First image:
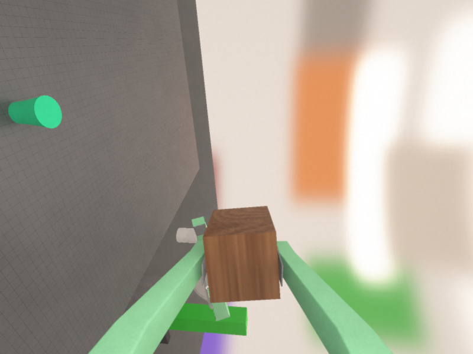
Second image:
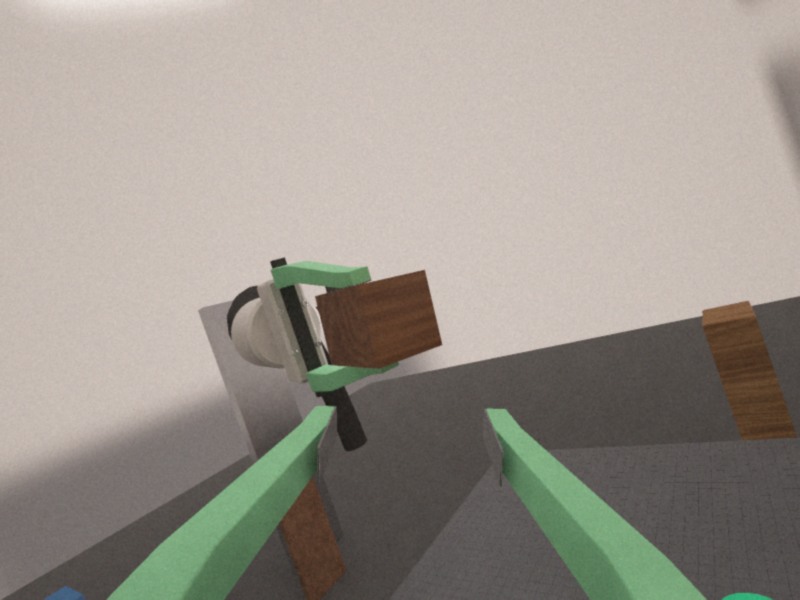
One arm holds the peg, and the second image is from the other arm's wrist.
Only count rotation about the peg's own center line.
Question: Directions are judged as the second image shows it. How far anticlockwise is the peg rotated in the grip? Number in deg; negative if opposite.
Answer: -5
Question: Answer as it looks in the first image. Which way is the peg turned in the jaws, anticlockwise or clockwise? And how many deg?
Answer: 5° anticlockwise
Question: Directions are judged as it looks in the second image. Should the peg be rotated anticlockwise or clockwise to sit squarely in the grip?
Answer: anticlockwise
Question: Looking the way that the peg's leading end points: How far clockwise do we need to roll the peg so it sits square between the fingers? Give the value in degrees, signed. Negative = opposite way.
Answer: +5
